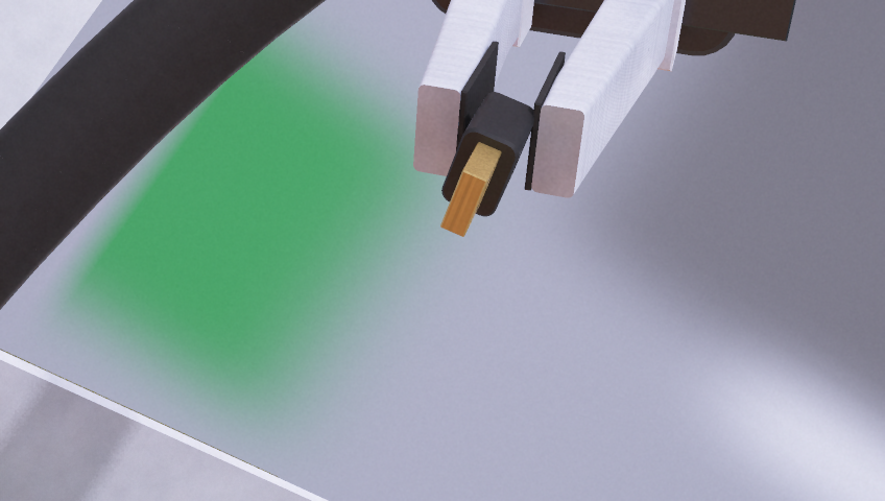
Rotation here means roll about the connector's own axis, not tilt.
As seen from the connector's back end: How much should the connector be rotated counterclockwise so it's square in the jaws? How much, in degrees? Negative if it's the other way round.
-15
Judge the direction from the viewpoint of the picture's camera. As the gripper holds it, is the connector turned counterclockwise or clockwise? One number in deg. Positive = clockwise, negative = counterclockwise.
15
